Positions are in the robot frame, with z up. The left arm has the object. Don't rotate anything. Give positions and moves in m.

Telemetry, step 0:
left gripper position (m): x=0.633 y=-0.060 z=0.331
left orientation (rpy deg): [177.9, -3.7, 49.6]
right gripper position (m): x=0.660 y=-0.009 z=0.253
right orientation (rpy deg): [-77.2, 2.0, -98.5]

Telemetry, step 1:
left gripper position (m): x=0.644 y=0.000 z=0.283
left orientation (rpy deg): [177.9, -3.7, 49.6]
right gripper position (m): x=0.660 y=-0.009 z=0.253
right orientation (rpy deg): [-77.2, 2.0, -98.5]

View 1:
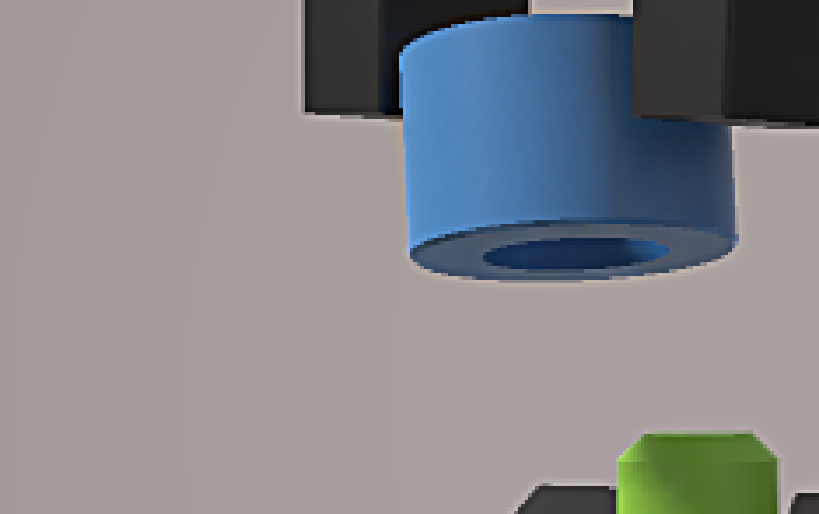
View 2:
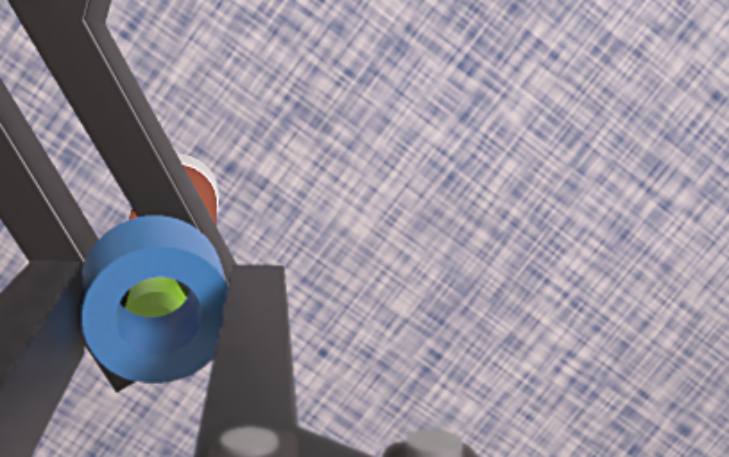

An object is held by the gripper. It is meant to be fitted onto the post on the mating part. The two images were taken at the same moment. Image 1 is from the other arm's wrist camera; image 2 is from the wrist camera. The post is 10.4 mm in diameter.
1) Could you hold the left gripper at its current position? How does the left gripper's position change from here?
x=0.000 y=0.000 z=0.000
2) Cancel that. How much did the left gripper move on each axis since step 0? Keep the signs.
x=0.011 y=0.060 z=-0.048
